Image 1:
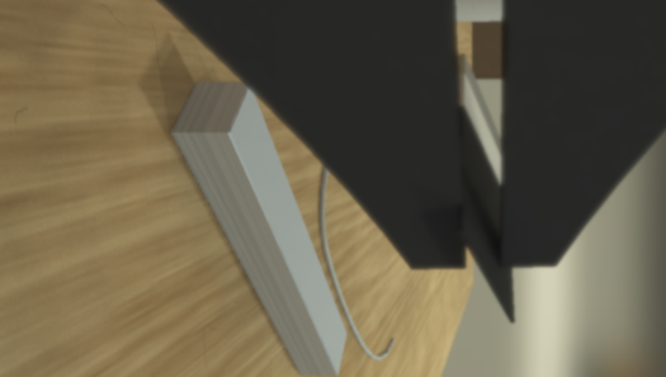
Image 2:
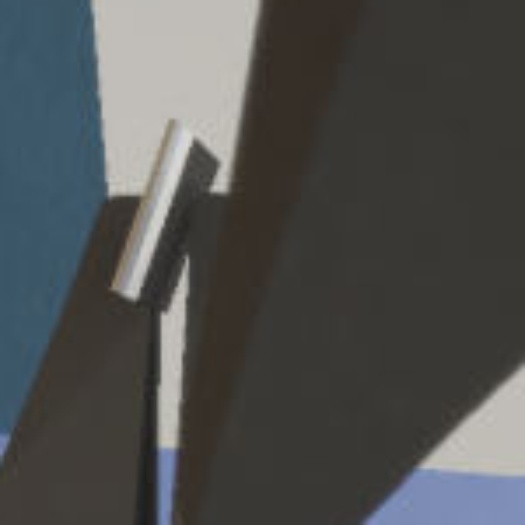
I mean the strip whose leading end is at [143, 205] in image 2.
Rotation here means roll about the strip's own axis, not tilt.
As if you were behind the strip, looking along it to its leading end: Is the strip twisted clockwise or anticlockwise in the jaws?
Anticlockwise
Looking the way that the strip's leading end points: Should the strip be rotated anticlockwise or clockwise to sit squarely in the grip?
Clockwise
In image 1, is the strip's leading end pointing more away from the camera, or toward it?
Away
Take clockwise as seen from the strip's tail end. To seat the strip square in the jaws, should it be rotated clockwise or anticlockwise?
Clockwise
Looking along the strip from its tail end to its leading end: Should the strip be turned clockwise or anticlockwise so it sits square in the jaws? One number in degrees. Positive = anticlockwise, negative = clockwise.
-17
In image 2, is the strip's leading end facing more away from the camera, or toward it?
Toward
